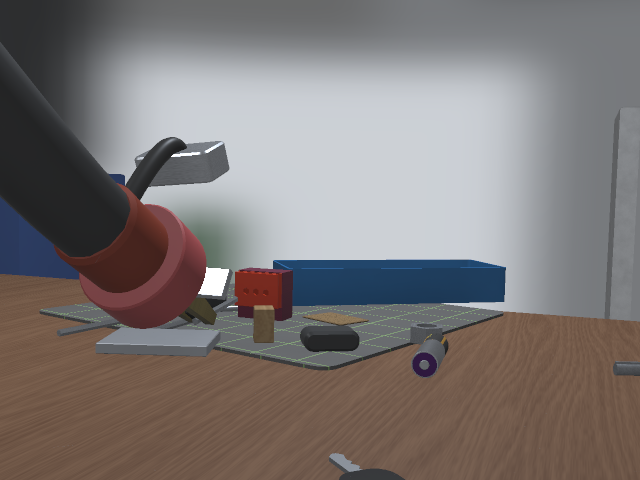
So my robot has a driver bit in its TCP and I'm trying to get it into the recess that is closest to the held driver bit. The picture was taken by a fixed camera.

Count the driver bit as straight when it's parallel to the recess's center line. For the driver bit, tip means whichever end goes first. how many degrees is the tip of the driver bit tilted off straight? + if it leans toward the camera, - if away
+2.3°
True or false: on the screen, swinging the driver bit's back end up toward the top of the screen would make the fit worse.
False
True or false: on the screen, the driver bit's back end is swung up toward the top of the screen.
False
